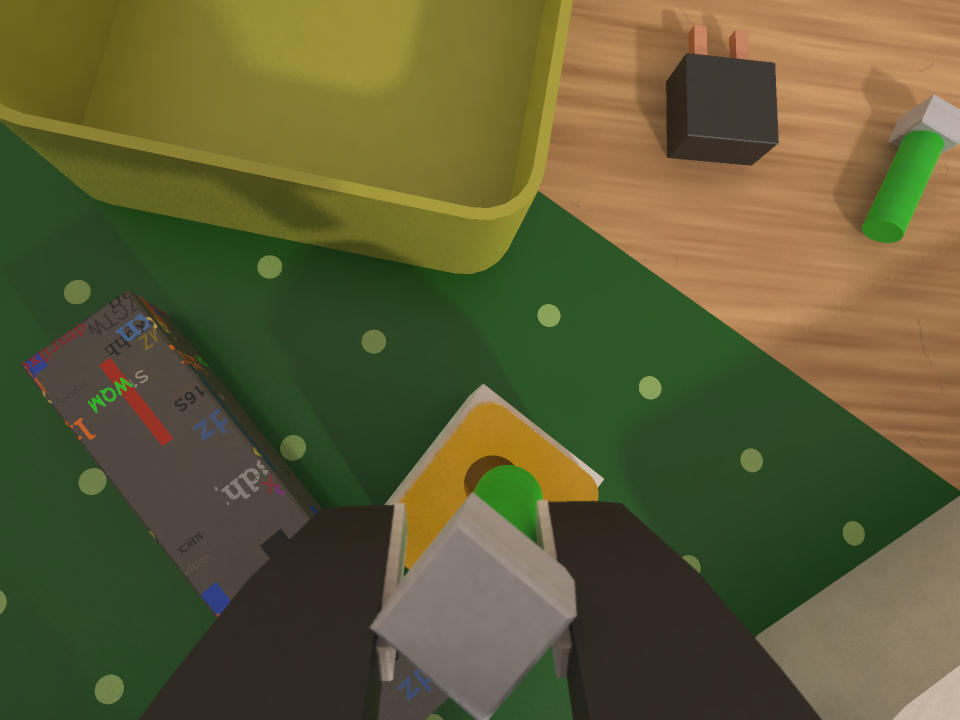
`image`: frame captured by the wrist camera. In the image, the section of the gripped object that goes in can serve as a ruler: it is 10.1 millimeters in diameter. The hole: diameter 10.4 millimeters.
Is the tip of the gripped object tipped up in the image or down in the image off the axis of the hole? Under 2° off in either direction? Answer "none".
Up
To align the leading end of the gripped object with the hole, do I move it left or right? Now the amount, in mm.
Left, 1.6 mm
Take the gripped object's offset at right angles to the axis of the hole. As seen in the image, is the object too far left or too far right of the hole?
Too far right
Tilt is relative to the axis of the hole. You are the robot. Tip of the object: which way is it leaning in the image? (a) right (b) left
a
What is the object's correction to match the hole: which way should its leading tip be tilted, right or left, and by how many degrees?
Left, 8 degrees
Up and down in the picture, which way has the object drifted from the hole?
Up
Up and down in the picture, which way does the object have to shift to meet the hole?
Down
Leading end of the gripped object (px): [508, 498]
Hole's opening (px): [492, 484]
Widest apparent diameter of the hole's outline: 58 px
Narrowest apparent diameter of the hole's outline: 57 px
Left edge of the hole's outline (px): [464, 484]
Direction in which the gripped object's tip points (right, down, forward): [0.14, -0.02, 0.99]
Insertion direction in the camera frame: [0.00, 0.04, 1.00]
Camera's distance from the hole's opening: 11.6 cm
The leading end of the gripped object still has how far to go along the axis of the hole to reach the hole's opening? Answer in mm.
Unclear when looking along the axis: roughly 18 to 30 mm. A look from the side would help.
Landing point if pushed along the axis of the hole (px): [501, 476]
